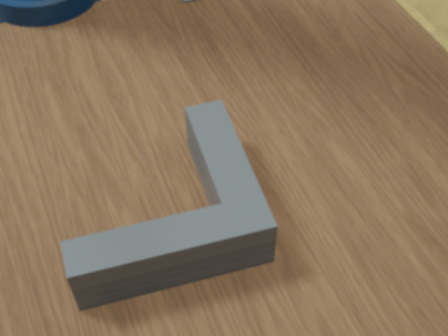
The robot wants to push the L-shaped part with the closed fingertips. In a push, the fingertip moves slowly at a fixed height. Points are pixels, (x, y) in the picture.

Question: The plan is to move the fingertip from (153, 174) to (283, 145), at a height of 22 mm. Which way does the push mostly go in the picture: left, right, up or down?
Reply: right

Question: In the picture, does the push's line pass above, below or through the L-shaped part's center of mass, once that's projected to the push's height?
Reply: Above it

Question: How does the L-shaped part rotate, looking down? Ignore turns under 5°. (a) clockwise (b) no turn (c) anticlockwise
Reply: a
